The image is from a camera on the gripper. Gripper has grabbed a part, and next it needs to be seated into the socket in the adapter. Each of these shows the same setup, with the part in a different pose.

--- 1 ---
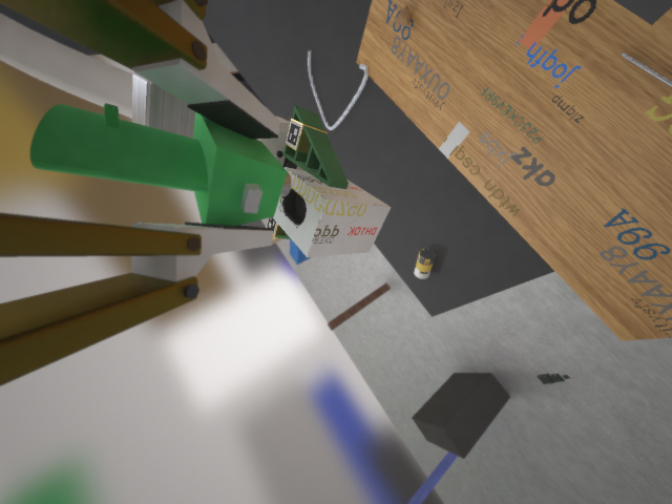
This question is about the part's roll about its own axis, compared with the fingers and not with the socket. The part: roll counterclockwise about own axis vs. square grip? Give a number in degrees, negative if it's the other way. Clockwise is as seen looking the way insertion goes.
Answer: -31

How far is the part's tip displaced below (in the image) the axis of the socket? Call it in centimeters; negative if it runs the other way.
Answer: -1.33

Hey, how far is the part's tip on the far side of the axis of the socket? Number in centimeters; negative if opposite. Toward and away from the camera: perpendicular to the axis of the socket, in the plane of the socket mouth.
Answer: -0.42

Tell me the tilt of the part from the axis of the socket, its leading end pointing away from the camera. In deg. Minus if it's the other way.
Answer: -4

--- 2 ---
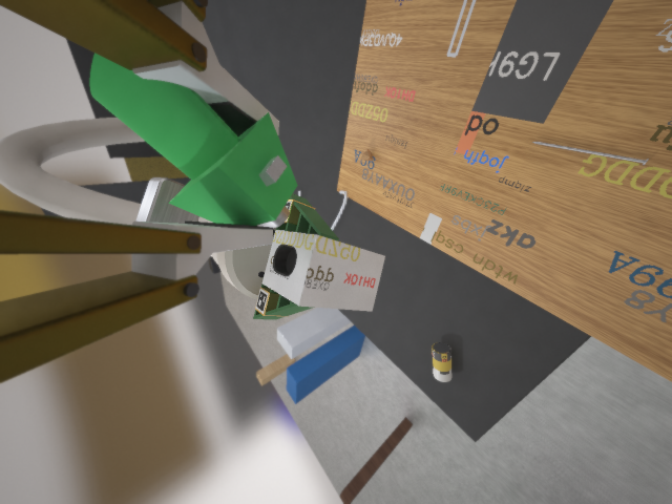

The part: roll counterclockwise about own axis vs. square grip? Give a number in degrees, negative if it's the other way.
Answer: 14

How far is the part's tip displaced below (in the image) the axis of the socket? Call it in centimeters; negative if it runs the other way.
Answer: -1.97

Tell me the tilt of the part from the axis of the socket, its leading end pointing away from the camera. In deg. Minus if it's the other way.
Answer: 1
